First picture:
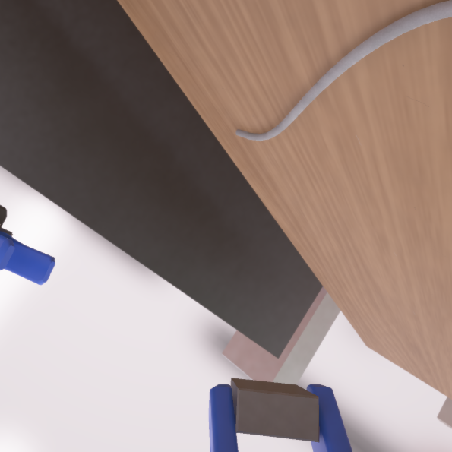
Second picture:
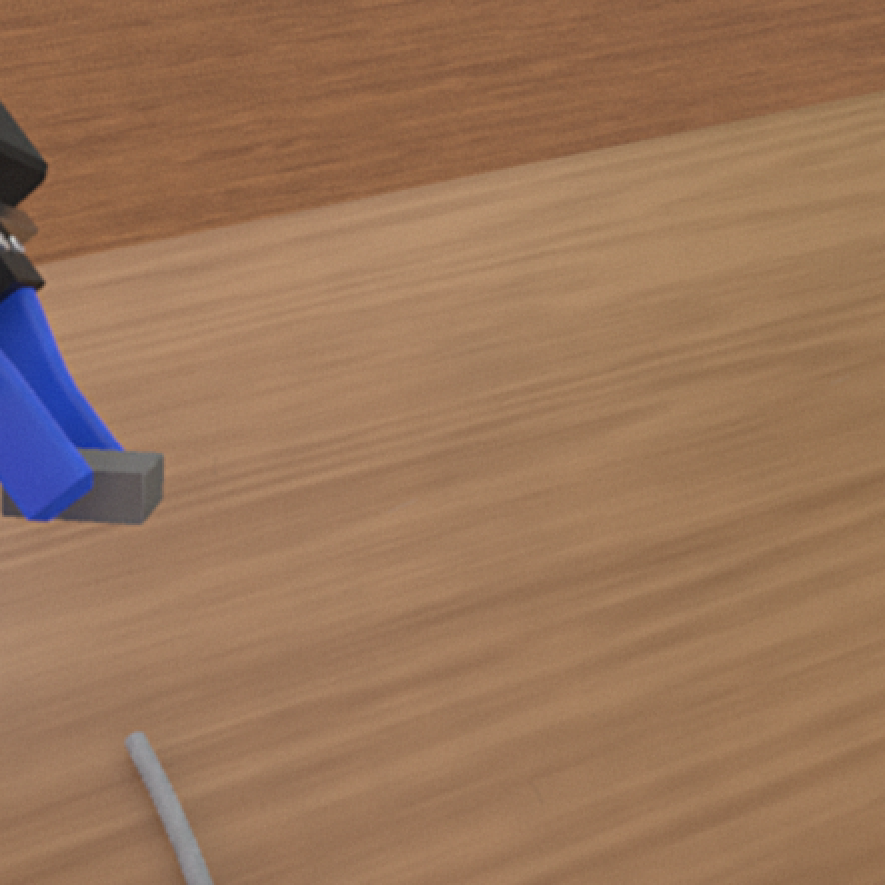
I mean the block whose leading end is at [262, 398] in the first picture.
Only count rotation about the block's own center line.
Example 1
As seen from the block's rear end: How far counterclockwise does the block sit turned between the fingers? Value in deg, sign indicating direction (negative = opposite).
-5
